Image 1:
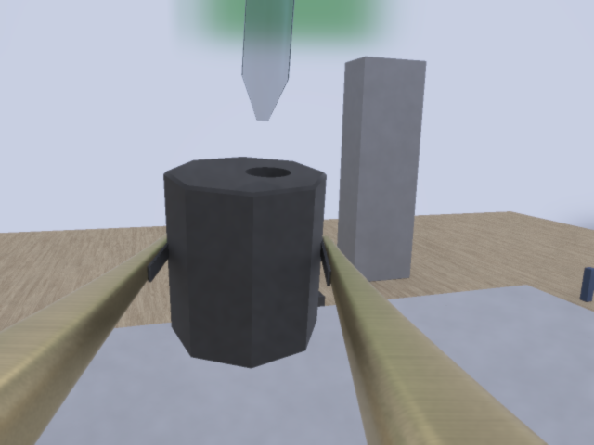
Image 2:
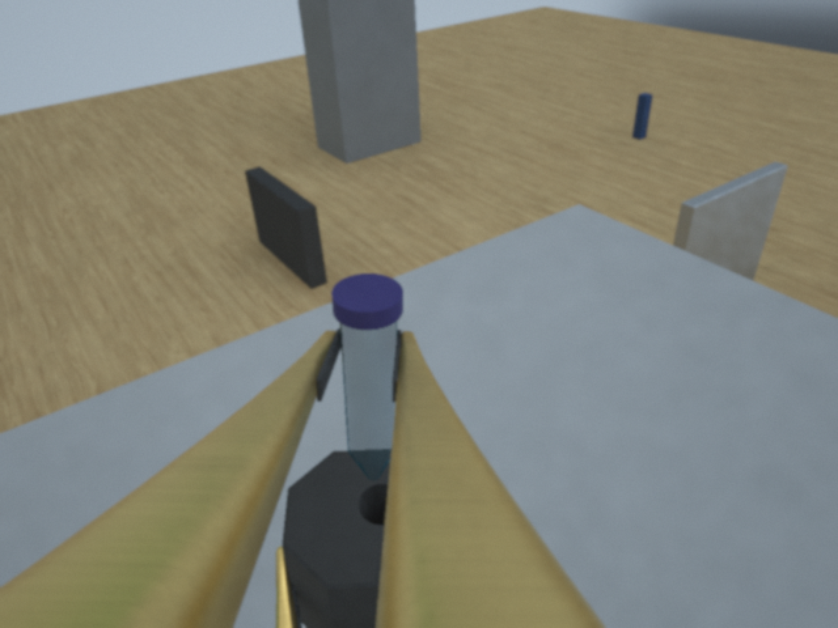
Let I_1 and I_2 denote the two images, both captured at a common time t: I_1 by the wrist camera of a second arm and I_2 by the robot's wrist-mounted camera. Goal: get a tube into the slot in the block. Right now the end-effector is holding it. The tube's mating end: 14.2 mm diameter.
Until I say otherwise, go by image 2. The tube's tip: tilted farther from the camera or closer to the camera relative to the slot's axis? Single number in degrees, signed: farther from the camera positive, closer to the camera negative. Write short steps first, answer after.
If it were straight, the tube would be seen about 34° from end-on
It's seen about 41° from end-on
Its rear end leans 41 - 34 = 7° farther from the camera, so its tip points closer to the camera
So: -7

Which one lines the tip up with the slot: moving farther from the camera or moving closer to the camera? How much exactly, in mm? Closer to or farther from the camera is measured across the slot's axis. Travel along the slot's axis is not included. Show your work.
Image 2: tip at (373, 476), slot at (381, 503)
Image 1: tip at (262, 120), slot at (268, 171)
Let g be the gap along the axis, d the offset away from image 2's camera, and s the offset to the right in image 2
s ≈ -2.2 mm
In image 2 it looks 8.0 mm out along the axis: 0.53 g + 0.85 d + 0.01 s = 8.0
In image 1 it looks 15.5 mm out along the axis: 0.98 g + 0.21 d - 0.05 s = 15.5
Solving: g = 15.8 mm, d = -0.4 mm
So: Farther, 0.4 mm
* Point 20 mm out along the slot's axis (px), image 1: (269, 107)
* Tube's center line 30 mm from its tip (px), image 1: (269, 15)
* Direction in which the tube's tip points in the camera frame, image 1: [-0.08, 0.97, 0.22]
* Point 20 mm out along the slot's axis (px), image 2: (380, 466)
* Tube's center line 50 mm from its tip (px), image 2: (369, 341)
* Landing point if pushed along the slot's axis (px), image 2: (375, 505)
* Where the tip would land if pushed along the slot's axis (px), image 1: (261, 171)

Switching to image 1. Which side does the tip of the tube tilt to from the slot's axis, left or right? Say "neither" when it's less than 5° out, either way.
neither
